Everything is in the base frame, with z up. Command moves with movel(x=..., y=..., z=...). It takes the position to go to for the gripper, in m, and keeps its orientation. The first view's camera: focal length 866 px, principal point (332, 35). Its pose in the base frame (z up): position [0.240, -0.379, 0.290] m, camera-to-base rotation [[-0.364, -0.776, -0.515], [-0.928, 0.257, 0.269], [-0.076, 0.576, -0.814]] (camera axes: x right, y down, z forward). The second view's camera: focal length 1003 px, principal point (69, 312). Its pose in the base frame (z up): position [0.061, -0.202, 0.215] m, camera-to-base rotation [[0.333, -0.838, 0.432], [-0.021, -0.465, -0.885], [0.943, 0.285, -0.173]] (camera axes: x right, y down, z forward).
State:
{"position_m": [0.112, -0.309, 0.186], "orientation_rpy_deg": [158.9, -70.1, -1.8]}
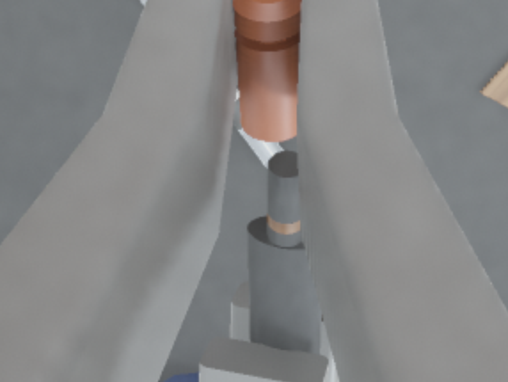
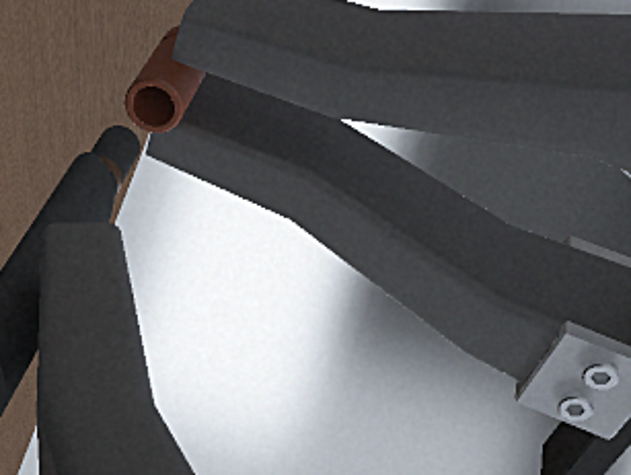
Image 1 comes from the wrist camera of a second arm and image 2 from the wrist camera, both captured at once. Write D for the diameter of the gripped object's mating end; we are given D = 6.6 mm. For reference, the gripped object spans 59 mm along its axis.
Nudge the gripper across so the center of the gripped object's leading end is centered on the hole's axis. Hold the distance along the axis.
movel(x=0.113, y=-0.307, z=0.188)
